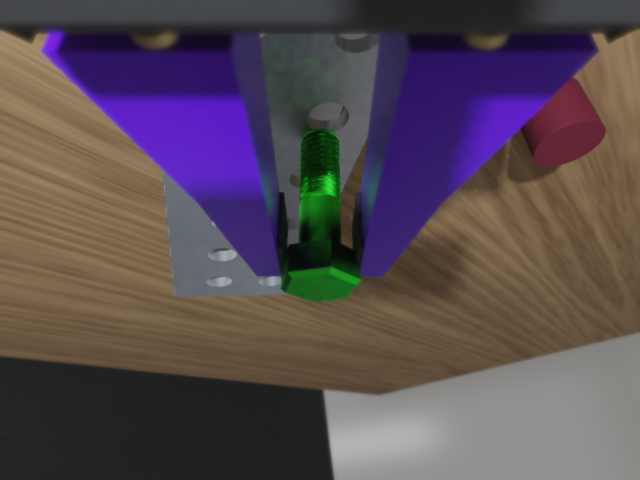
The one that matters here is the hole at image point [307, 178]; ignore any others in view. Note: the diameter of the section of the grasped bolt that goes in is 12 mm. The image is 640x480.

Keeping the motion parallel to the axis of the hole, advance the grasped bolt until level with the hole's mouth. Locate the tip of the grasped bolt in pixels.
[319, 135]

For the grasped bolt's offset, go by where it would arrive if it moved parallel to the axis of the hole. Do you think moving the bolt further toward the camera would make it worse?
Yes

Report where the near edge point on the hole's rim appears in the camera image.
[305, 167]

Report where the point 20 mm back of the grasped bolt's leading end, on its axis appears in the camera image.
[320, 194]

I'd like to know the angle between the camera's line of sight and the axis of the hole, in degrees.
53

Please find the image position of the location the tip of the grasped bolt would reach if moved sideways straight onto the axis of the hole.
[307, 182]

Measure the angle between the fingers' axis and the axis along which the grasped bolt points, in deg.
90

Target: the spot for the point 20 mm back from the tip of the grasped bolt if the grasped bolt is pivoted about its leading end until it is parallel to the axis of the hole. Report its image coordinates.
[328, 193]

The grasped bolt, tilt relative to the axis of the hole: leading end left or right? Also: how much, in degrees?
7° right

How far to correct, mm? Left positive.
6.0 mm

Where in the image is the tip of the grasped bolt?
[320, 140]

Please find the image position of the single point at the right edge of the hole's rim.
[324, 175]

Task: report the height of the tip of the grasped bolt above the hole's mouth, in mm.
2.0

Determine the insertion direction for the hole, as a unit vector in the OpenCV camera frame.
[-0.12, -0.87, 0.48]

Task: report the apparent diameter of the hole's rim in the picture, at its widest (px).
35

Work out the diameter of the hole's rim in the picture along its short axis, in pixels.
21
